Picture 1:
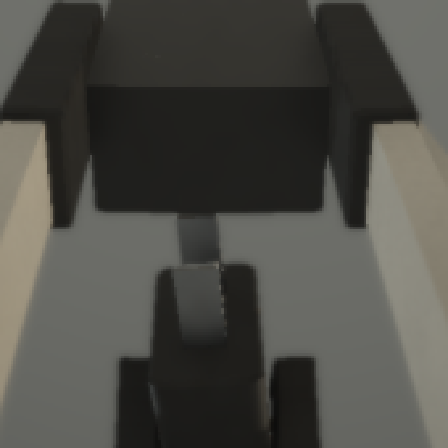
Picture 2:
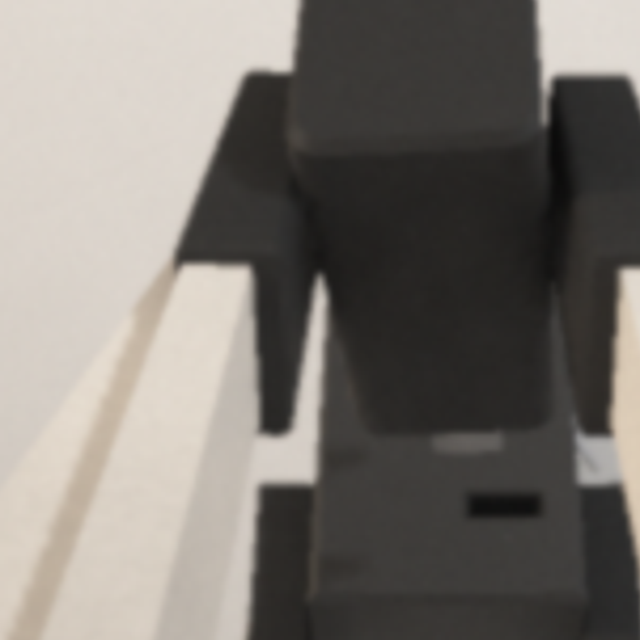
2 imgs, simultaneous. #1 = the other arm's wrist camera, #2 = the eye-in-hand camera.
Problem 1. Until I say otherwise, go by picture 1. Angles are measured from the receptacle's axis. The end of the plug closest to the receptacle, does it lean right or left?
It leans left.
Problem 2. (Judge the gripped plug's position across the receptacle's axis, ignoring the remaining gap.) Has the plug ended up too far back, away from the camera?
No
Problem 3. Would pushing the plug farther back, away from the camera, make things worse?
No
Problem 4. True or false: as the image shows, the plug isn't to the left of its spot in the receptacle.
True
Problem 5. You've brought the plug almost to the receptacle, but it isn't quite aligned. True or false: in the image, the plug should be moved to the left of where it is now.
True
